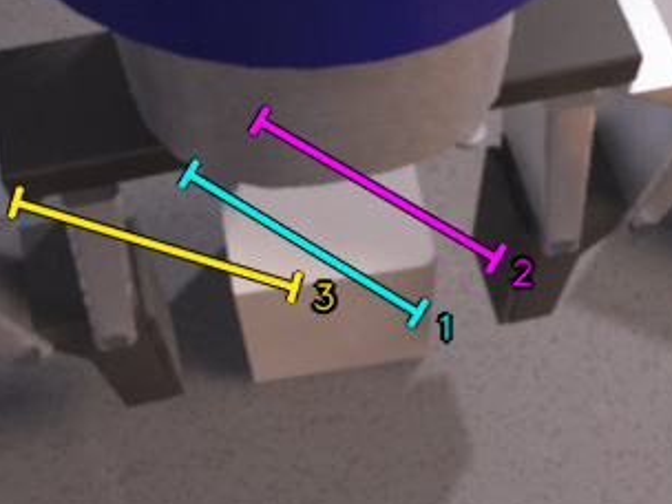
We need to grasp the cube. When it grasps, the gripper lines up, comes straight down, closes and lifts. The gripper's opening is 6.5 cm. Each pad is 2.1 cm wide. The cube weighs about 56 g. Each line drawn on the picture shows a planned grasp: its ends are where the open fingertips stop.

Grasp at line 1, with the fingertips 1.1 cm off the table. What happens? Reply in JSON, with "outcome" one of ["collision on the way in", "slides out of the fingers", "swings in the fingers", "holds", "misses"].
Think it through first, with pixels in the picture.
Open fingertips: (188, 174) and (418, 313)
Way in: a finger hits the cube at (432, 246).
Answer: {"outcome": "collision on the way in"}
